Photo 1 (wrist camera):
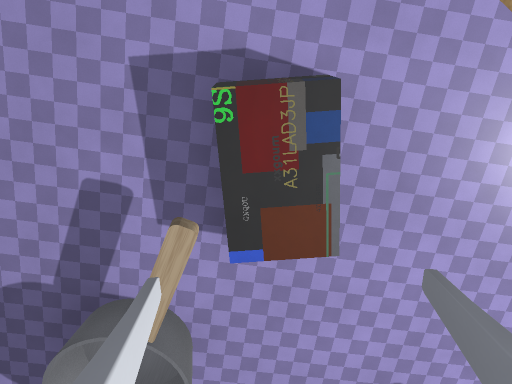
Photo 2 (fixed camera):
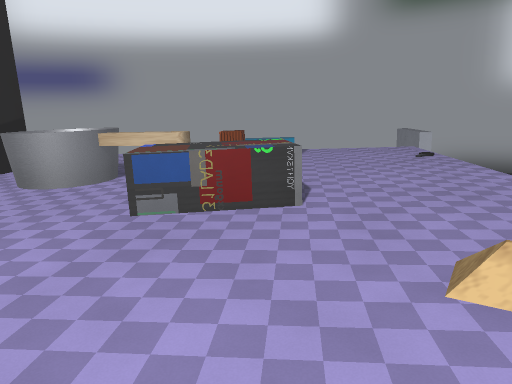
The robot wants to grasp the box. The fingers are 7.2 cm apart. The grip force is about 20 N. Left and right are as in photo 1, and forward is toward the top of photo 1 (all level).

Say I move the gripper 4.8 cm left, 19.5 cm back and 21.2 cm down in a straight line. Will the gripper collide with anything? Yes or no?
Yes
